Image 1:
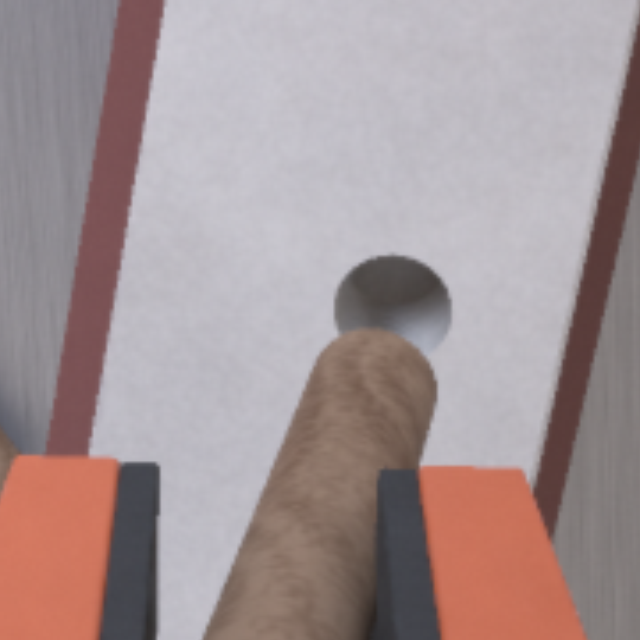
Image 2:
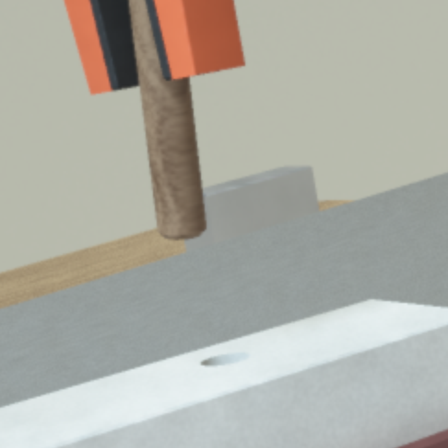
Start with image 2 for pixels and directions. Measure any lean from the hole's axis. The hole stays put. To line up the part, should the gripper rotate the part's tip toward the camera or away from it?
Rotate the tip 5° toward the camera.
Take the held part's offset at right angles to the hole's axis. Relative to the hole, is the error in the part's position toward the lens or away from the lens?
Toward the lens
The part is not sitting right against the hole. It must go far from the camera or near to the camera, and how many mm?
Far from the camera, by 3.5 mm.
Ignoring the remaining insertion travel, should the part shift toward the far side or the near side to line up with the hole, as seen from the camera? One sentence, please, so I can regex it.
It should shift toward the far side.
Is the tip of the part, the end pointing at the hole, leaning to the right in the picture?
No
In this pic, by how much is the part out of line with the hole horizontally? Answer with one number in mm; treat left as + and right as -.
+3.2 mm
